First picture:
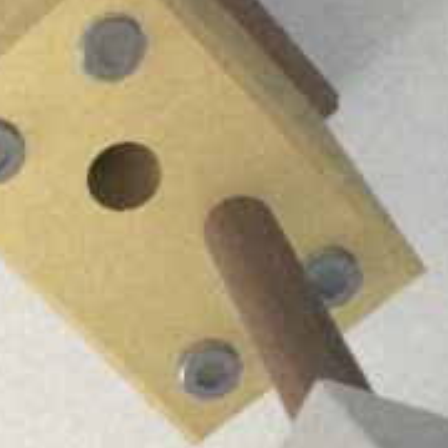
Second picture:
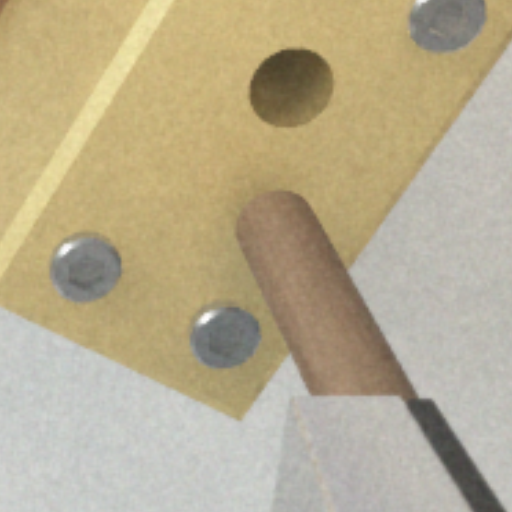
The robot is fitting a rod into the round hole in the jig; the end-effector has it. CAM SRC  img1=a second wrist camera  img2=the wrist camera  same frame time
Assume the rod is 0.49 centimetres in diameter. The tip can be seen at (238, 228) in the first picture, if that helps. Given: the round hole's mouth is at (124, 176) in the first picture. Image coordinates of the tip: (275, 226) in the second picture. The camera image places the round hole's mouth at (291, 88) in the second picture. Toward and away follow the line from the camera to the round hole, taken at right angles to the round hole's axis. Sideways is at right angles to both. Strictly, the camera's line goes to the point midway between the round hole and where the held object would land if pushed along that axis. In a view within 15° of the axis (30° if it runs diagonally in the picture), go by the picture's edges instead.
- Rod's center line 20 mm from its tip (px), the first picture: (311, 368)
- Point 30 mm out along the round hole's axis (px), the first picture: (215, 391)
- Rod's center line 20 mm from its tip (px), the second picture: (351, 373)
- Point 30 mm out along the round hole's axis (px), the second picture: (421, 297)
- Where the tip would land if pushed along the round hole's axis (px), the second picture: (268, 214)
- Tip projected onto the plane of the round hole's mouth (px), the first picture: (232, 216)
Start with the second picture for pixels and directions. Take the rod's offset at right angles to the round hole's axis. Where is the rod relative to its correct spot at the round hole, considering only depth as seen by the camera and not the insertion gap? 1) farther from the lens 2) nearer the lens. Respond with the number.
1
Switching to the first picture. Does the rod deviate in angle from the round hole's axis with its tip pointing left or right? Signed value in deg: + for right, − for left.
0
